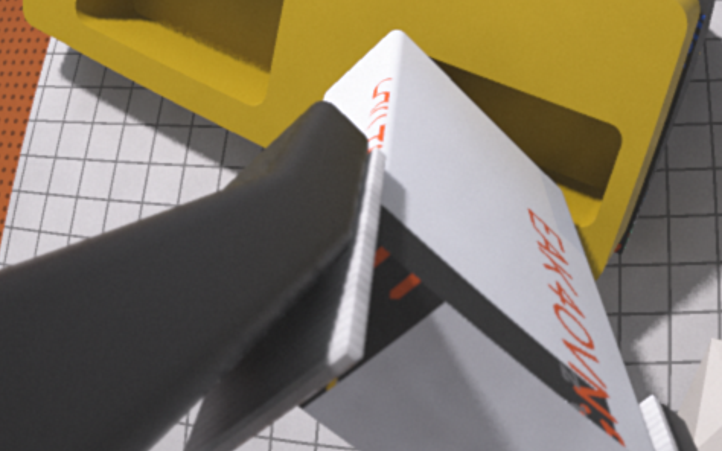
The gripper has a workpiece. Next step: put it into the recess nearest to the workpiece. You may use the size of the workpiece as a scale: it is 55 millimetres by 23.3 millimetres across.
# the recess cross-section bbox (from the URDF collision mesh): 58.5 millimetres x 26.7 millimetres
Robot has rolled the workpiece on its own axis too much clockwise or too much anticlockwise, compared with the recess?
clockwise

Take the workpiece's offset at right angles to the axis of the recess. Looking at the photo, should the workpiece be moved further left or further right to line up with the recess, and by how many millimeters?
Further right, 4.8 mm

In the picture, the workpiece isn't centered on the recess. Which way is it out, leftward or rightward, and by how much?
Leftward, 4.8 mm

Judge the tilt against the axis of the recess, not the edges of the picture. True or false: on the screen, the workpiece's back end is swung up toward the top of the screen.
False

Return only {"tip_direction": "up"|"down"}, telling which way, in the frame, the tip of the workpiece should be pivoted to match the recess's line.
{"tip_direction": "down"}

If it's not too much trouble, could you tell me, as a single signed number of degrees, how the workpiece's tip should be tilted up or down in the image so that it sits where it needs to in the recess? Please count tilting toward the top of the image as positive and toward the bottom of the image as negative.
-5°

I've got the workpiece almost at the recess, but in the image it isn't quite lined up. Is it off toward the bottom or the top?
top

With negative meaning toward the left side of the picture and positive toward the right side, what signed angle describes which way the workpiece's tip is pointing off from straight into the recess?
-25°

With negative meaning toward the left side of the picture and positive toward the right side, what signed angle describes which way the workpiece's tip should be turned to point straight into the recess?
+25°
